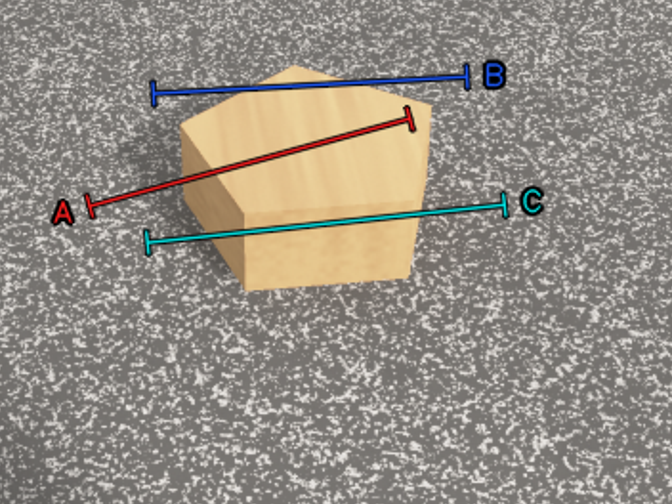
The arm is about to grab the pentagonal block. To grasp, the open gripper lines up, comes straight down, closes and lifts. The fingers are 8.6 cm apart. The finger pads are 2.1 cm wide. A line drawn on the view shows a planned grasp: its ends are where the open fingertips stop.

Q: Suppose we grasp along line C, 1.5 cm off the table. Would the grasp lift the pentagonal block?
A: Yes.
